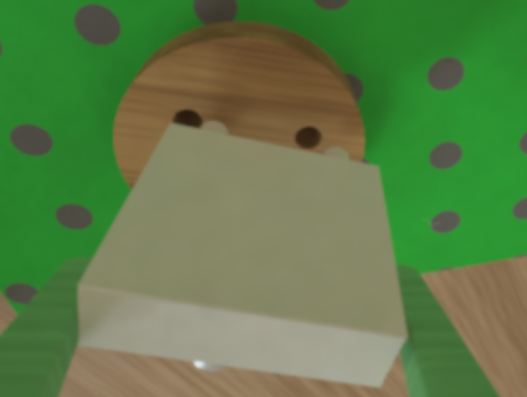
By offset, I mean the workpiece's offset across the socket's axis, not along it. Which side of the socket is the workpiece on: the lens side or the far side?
the far side

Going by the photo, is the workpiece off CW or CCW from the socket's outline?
It's off 2° CW.

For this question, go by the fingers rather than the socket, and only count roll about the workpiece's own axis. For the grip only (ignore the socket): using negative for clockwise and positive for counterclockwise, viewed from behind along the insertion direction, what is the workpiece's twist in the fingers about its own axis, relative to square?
-6°

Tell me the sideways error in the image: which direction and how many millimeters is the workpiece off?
Right, 8.8 mm

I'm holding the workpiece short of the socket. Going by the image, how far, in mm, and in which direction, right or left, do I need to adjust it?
8.8 mm, left

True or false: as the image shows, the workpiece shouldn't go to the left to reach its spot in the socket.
False

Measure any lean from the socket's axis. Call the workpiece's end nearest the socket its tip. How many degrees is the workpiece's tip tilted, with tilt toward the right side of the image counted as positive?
5°

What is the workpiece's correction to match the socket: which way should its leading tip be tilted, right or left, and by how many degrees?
Left, 5 degrees

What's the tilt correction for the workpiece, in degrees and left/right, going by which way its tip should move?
5° left
